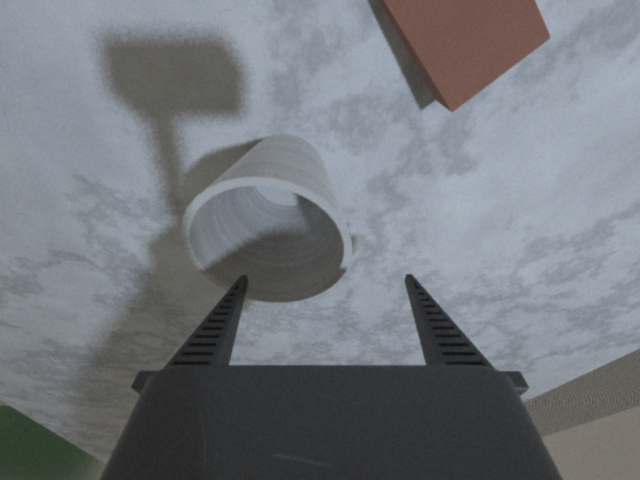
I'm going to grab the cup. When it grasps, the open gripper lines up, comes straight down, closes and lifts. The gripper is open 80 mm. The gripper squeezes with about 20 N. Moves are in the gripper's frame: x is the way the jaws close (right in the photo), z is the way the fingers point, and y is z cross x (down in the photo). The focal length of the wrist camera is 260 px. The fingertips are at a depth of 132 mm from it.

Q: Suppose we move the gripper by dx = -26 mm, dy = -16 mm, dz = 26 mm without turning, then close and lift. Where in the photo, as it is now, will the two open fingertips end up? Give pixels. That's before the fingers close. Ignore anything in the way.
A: (204, 223) and (351, 222)

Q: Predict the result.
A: It's held firmly, and lifts cleanly.
